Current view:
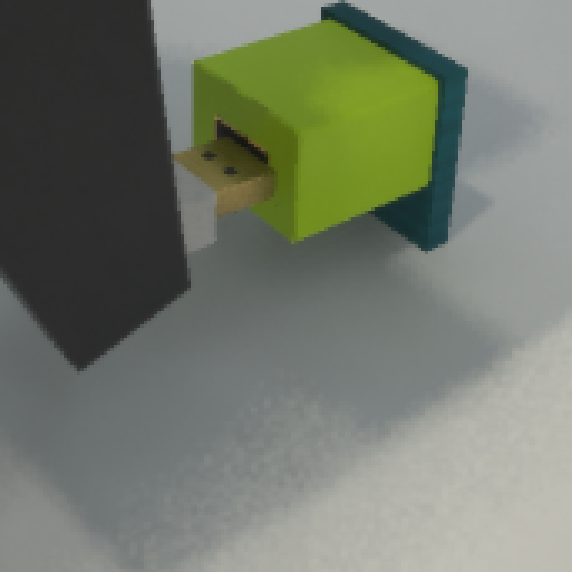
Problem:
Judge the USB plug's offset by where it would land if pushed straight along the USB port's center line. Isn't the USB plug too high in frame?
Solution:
No

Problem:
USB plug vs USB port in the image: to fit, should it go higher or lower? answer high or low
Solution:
high

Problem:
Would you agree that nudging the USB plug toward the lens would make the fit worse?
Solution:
Yes

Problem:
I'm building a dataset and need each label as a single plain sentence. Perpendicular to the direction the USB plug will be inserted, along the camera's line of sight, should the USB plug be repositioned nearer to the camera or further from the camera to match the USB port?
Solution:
It should be repositioned further from the camera.
